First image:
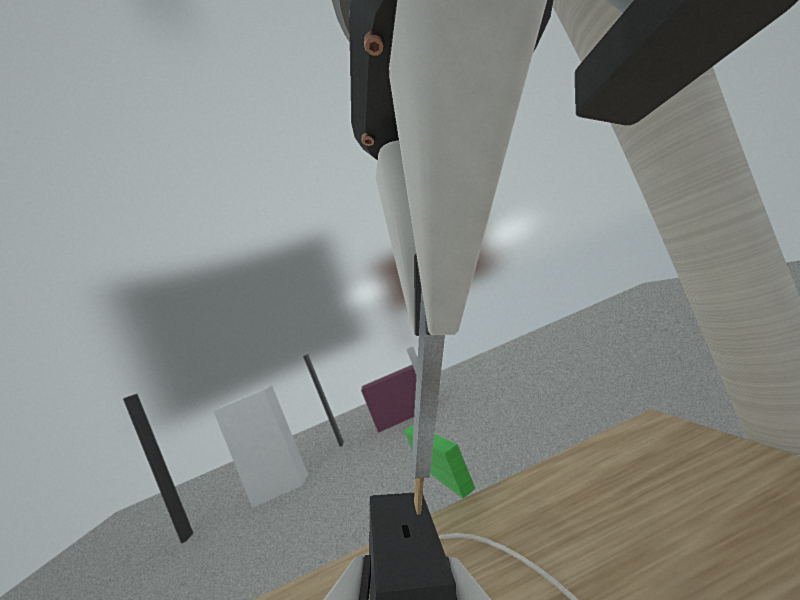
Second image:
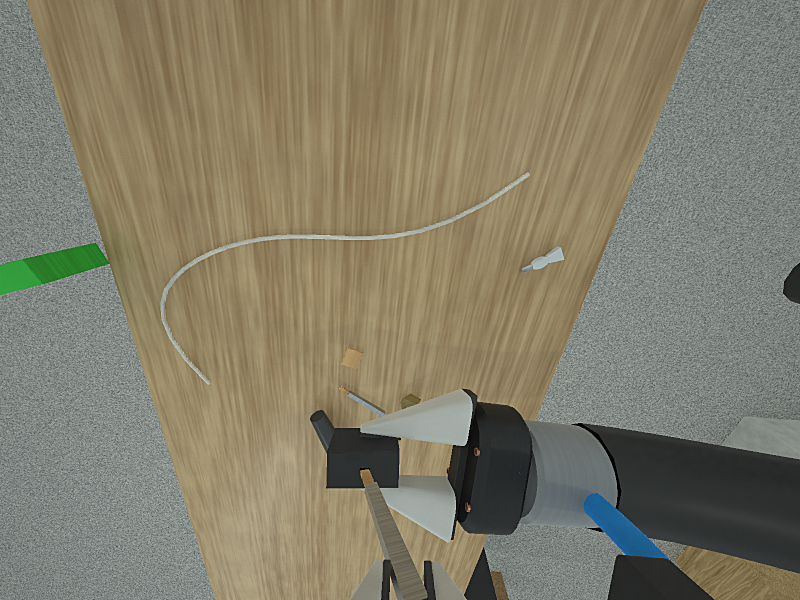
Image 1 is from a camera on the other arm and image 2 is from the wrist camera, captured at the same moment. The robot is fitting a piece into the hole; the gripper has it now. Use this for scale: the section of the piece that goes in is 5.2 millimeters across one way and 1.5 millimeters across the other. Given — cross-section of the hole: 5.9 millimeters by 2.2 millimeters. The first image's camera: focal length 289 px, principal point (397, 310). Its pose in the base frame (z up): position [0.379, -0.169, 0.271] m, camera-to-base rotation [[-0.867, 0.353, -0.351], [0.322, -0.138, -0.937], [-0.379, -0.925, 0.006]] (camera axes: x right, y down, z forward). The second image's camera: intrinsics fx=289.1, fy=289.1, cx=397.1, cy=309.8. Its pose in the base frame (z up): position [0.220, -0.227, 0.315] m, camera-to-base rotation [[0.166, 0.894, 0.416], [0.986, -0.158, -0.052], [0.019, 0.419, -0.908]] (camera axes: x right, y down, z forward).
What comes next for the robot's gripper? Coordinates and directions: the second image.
Swing the piece's tail end 15° left, pivoting on its tip. Shift the piece 4 mm away from the camera. Then guide it straight in.
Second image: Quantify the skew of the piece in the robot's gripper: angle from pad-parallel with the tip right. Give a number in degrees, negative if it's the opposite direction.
-19
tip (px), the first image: (417, 507)
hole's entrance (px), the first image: (406, 531)
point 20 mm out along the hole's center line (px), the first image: (406, 470)
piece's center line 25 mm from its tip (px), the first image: (422, 443)
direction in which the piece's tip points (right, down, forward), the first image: [-0.05, 0.97, 0.22]
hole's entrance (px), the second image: (364, 470)
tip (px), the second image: (364, 471)
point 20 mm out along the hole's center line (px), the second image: (363, 493)
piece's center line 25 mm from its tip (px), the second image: (375, 500)
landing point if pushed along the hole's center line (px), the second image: (365, 463)
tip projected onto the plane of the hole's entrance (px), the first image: (417, 530)
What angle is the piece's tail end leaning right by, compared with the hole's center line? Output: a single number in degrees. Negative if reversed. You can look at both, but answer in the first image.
3
